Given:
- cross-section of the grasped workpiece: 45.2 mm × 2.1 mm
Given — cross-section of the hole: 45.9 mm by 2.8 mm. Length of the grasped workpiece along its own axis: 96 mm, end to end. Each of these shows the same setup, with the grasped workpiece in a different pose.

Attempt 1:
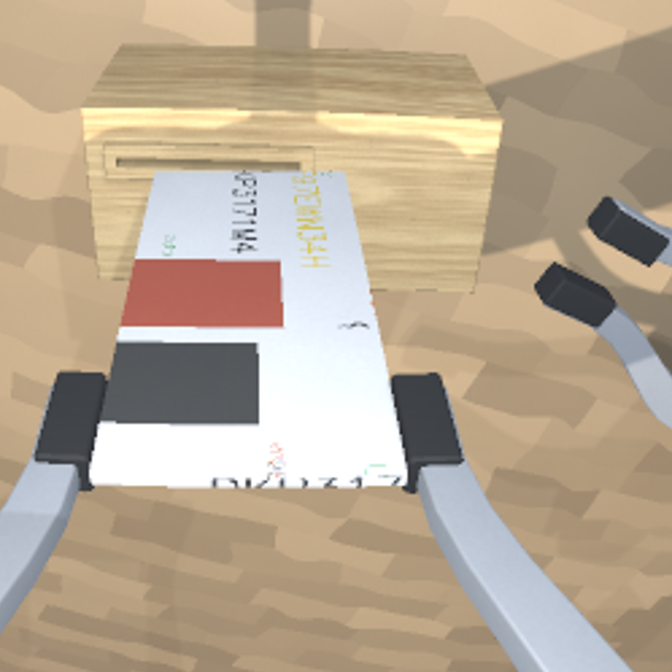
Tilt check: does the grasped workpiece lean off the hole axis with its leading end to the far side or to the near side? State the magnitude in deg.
1 deg to the far side

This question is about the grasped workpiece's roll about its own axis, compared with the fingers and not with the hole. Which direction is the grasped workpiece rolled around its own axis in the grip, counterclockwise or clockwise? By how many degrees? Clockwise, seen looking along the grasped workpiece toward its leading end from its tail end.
0 deg

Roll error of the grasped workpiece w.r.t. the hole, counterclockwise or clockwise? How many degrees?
0 deg
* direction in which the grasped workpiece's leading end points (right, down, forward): [0.00, -0.51, 0.86]

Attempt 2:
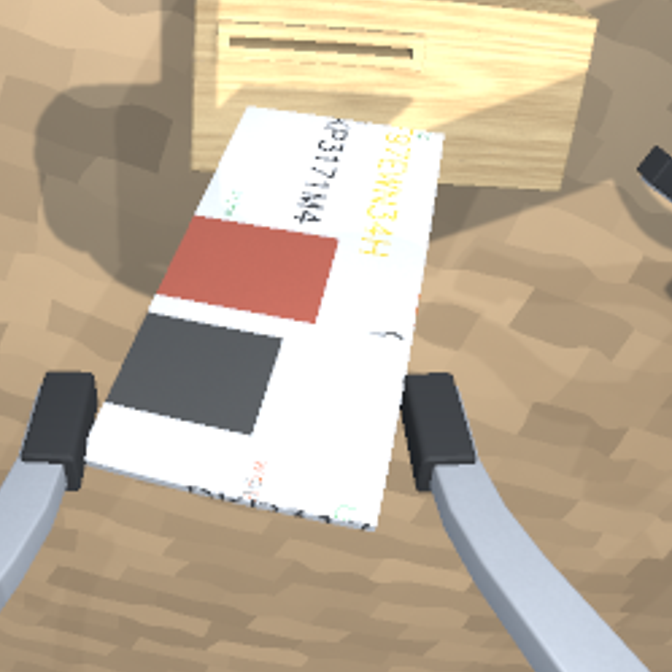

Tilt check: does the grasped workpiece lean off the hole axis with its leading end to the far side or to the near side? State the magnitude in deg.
7 deg to the near side

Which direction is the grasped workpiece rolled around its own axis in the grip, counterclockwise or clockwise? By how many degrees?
2 deg counterclockwise

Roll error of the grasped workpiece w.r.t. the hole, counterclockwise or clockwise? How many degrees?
3 deg counterclockwise
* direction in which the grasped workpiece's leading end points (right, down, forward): [0.26, -0.65, 0.71]

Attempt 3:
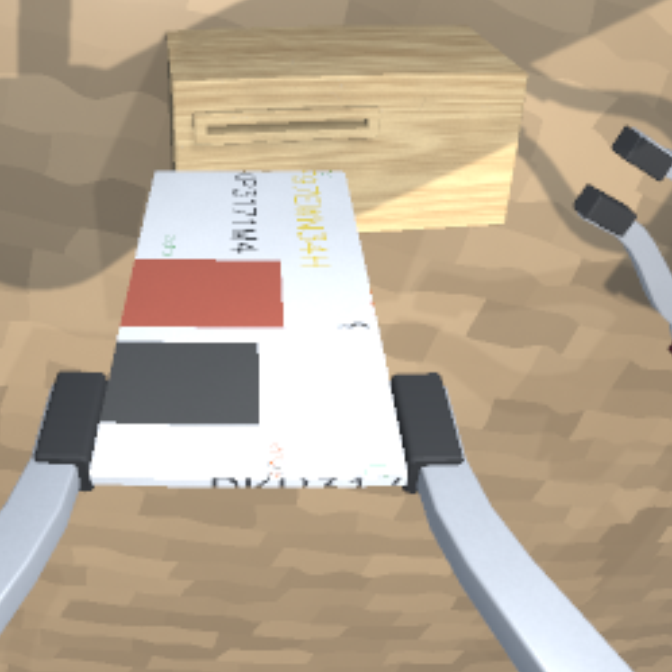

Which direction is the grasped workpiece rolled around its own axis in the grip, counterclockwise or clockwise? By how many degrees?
0 deg

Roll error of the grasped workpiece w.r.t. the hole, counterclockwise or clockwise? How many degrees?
0 deg
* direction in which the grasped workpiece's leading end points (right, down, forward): [0.00, -0.51, 0.86]

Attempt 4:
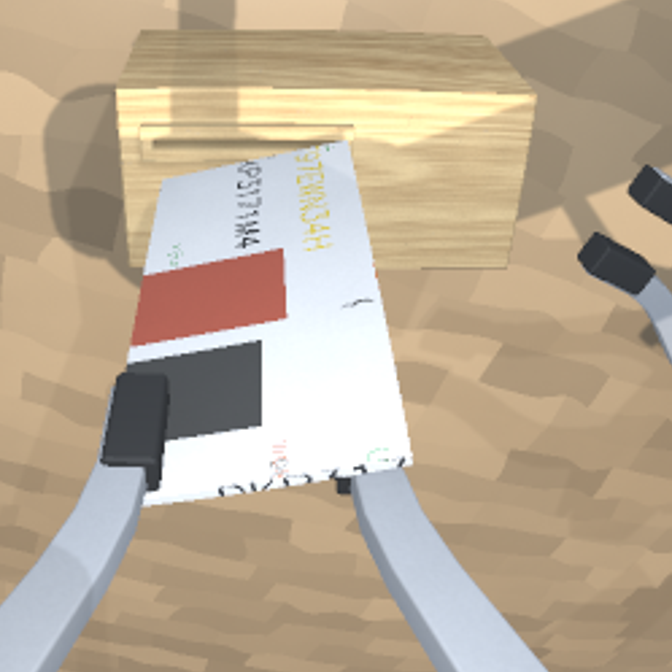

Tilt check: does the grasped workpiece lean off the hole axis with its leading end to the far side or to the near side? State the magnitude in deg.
2 deg to the near side

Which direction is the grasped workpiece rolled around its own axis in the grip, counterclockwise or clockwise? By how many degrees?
14 deg counterclockwise

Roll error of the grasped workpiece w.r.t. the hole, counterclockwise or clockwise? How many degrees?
14 deg counterclockwise
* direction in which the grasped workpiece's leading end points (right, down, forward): [0.00, -0.54, 0.84]

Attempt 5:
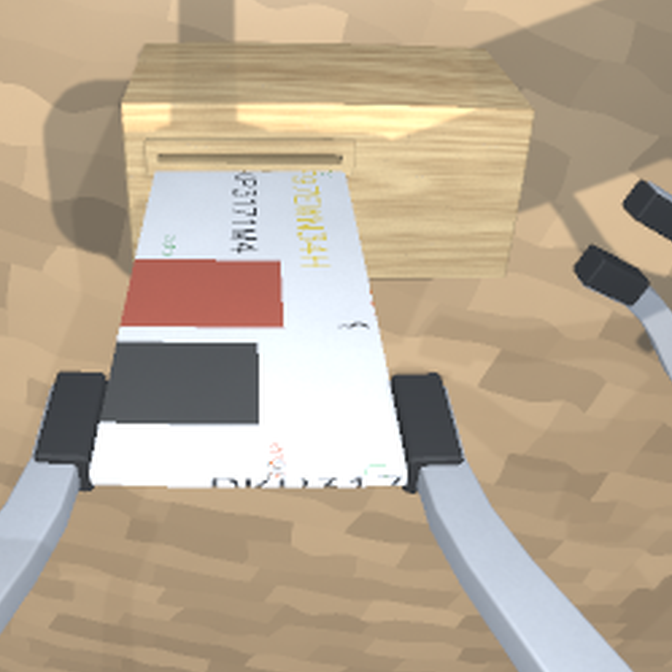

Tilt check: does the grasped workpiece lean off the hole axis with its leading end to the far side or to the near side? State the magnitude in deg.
0 deg

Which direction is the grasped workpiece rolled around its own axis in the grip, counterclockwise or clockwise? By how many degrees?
0 deg

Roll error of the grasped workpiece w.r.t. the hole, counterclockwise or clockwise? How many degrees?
0 deg
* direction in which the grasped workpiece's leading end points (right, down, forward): [0.00, -0.51, 0.86]

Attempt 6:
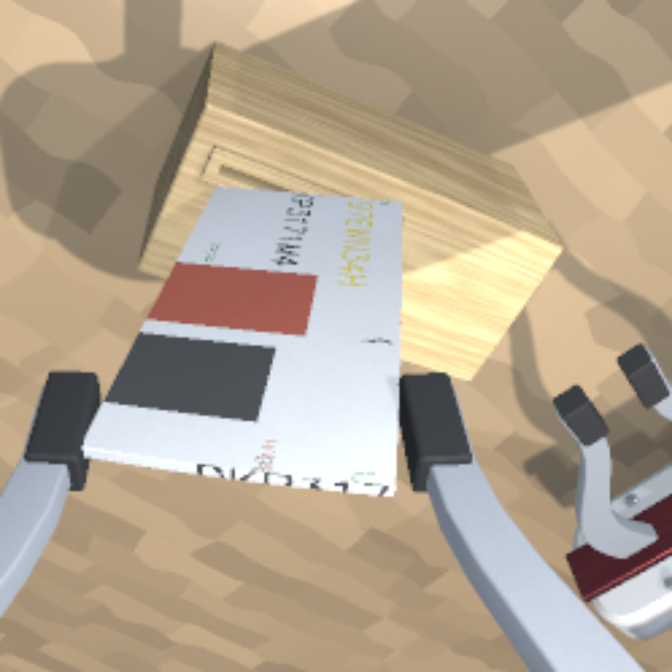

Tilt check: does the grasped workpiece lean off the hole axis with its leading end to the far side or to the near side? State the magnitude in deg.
5 deg to the far side

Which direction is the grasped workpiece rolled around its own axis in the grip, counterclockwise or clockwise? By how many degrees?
0 deg

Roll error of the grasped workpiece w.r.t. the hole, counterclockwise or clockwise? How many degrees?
23 deg counterclockwise
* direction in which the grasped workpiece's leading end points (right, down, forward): [0.17, -0.44, 0.88]

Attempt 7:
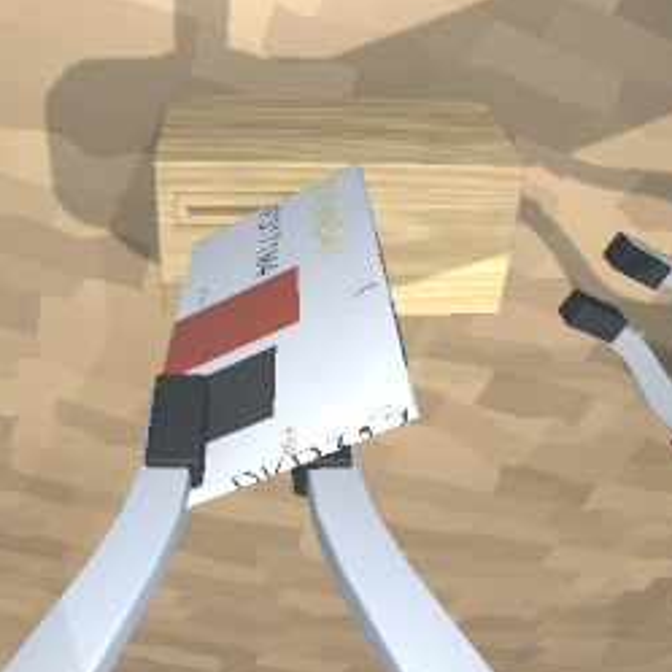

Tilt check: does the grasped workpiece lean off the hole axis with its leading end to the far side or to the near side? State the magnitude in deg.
6 deg to the far side

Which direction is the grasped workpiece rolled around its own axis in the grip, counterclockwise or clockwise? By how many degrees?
29 deg counterclockwise

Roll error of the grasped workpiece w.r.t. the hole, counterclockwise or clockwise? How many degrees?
29 deg counterclockwise
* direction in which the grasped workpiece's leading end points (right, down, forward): [0.04, -0.41, 0.91]

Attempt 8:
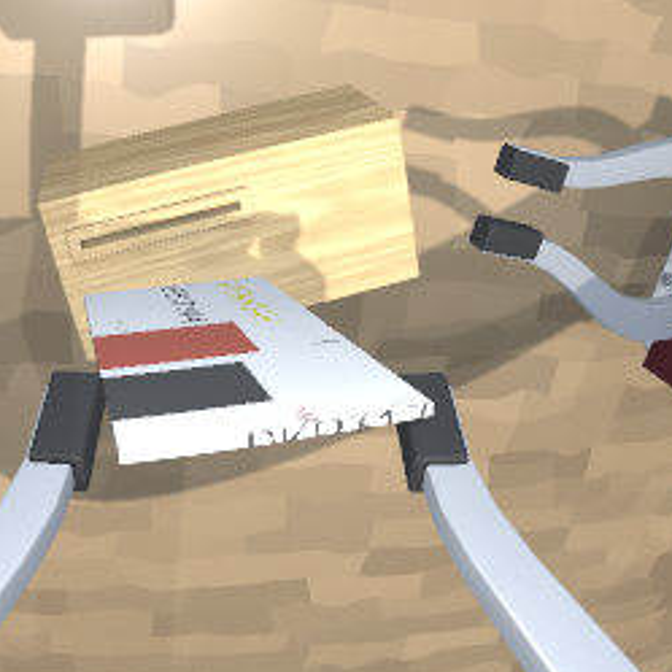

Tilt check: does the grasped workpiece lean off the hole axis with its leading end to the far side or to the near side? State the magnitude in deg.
11 deg to the far side

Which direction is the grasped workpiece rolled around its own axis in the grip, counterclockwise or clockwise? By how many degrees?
3 deg counterclockwise

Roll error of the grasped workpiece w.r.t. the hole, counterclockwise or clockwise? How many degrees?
11 deg clockwise
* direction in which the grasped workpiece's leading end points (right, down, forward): [-0.25, -0.14, 0.96]
